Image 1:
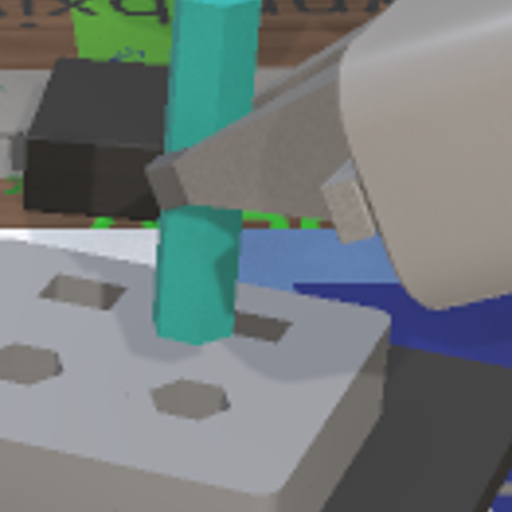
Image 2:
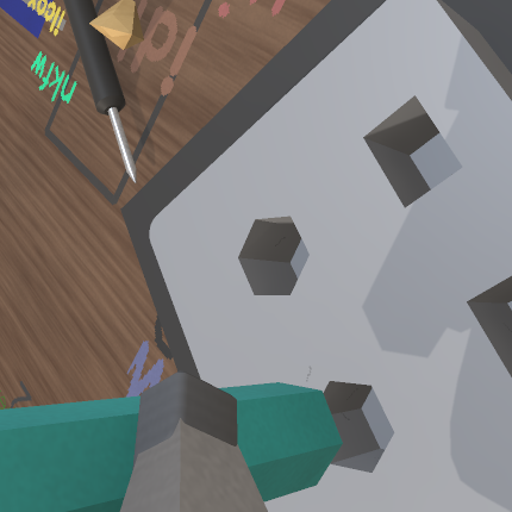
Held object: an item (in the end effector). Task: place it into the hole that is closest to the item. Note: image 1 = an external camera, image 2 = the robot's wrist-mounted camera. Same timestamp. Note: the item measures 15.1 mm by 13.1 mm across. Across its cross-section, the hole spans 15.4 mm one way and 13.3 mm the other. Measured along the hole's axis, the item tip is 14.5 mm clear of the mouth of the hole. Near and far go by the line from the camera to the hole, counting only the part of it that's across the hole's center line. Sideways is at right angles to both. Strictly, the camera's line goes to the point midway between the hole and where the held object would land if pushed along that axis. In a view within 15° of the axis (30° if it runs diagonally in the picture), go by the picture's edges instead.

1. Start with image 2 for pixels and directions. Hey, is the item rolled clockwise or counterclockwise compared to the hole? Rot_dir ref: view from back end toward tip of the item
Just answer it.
clockwise

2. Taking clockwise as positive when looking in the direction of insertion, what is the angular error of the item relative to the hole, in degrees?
3°

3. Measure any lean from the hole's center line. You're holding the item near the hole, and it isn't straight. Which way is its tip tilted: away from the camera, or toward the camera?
away

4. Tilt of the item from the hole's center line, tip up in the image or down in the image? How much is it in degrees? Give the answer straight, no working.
1° down

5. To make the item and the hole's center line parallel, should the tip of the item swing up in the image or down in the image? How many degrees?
1° up
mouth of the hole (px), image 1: (190, 399)
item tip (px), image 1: (192, 326)
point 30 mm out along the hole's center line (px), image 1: (201, 249)
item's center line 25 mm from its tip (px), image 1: (202, 197)
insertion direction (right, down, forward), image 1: [0.03, 0.84, 0.55]
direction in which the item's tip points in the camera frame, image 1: [0.02, 0.85, 0.52]
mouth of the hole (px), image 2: (350, 425)
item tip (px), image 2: (297, 432)
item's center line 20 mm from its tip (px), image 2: (204, 450)
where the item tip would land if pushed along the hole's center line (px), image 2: (349, 420)
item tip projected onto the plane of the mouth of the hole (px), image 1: (186, 397)

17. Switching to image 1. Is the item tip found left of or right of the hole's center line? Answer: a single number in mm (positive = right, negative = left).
-0.6

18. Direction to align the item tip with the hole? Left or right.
right
